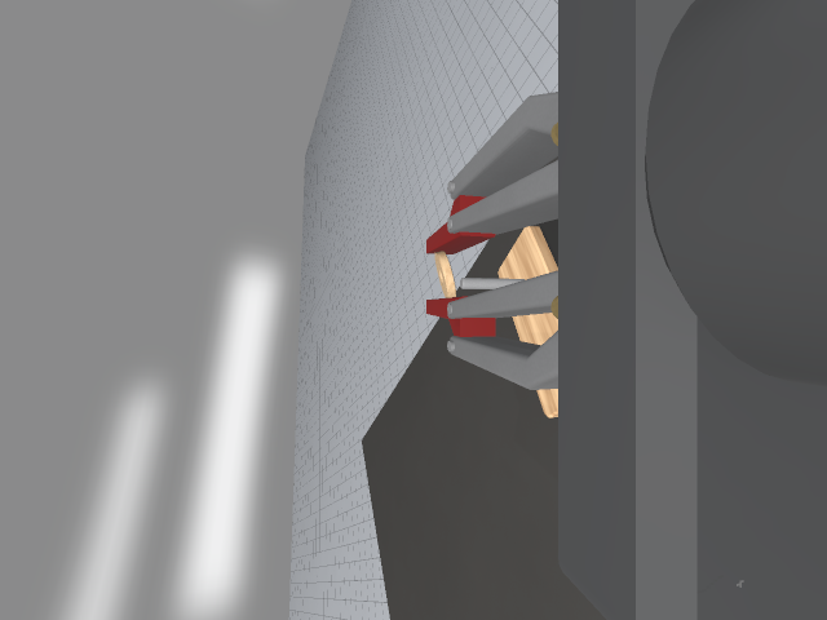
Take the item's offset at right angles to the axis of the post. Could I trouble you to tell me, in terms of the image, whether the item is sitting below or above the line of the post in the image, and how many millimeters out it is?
Above, 4.3 mm
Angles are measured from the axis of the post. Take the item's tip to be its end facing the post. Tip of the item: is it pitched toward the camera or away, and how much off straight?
Toward, 12°
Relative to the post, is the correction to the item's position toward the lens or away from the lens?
Away from the lens
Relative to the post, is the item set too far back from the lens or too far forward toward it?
Too far forward toward the lens, 3.1 mm.
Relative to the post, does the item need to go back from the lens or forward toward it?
Back from the lens, 3.1 mm.
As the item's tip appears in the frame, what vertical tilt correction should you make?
Tip tilted down
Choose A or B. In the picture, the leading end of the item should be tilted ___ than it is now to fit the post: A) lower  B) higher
A
